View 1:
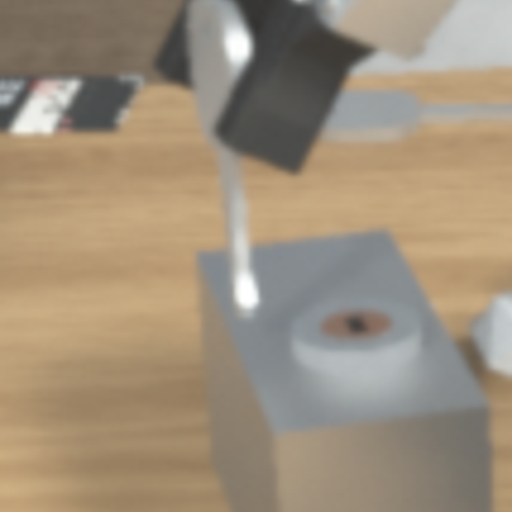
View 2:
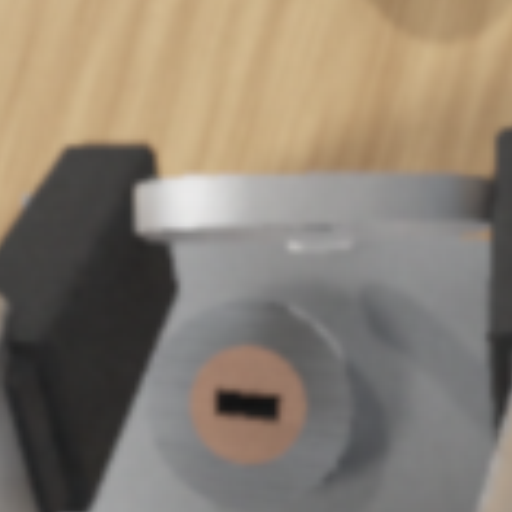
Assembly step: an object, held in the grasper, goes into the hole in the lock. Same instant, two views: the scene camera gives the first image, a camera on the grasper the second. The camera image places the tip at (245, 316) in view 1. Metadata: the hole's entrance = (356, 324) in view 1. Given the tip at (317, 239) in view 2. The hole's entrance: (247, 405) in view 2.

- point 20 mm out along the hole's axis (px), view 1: (350, 216)
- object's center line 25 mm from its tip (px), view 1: (231, 174)
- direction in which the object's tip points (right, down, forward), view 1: [0.09, 0.94, 0.33]
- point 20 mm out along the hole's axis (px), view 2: (201, 415)
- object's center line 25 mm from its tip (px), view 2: (316, 225)
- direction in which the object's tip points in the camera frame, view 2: [-0.16, 0.17, 0.97]
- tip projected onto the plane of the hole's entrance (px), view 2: (319, 240)
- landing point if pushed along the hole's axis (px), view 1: (246, 324)

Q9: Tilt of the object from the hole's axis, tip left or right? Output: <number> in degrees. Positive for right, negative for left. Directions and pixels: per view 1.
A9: 1.6

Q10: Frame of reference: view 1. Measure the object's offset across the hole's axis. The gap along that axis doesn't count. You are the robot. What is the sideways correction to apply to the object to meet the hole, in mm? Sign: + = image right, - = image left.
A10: +18.8 mm

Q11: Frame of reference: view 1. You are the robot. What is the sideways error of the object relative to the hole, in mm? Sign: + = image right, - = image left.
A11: -18.8 mm

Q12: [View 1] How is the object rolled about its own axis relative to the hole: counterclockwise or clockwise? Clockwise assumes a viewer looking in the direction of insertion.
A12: counterclockwise

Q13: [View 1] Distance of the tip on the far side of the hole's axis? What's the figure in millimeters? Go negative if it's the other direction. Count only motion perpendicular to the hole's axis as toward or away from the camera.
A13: 3.1

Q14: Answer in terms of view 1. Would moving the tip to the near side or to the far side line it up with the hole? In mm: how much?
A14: 3.1 mm to the near side

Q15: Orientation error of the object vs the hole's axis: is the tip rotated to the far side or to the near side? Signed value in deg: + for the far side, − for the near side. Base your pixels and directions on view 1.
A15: -9.3

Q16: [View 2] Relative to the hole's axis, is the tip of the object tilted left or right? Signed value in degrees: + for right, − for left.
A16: -9.4

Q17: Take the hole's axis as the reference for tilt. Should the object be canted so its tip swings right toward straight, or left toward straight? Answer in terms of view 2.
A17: Right

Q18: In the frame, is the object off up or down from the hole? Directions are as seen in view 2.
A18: up

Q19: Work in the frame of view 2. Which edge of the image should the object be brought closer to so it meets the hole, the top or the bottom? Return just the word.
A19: bottom
